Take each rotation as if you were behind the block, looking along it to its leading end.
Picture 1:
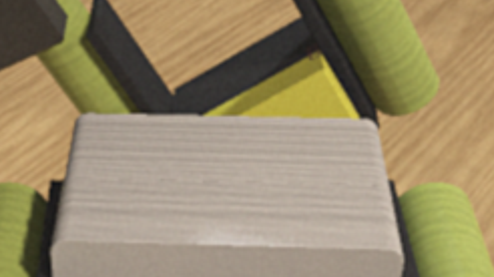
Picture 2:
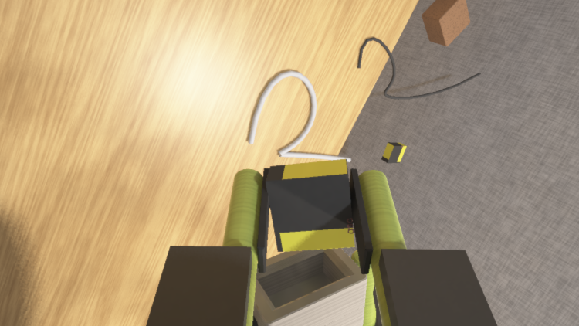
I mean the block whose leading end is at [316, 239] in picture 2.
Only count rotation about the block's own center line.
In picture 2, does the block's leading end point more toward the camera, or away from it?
Away
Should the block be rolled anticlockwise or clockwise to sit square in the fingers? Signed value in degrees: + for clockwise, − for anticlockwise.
-4
